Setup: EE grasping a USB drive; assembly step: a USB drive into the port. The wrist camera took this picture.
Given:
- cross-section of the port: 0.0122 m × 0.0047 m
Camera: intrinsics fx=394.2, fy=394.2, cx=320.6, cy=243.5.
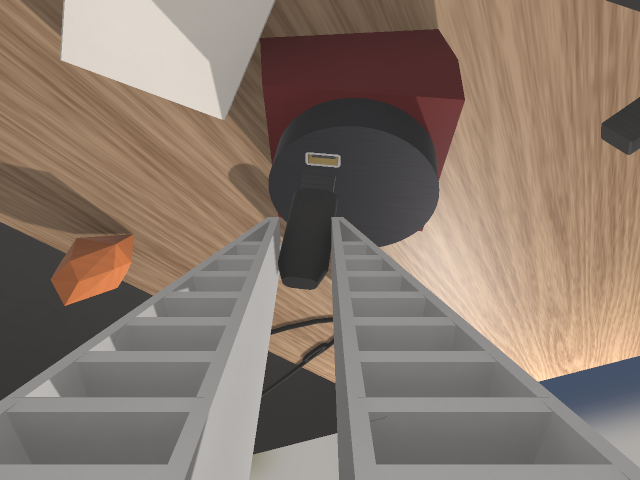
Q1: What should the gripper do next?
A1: It's lined up and straight, so slide it straight in.
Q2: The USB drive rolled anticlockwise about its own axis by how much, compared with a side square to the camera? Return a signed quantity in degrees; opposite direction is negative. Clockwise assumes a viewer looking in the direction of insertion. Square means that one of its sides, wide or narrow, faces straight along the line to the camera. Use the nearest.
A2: 8
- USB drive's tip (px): (320, 175)
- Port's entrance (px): (323, 159)
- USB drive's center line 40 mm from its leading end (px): (304, 259)
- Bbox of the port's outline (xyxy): [307, 153, 338, 165]
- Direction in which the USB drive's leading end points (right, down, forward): [0.13, -0.79, 0.61]
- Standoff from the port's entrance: 9 mm
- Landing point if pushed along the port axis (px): (322, 159)
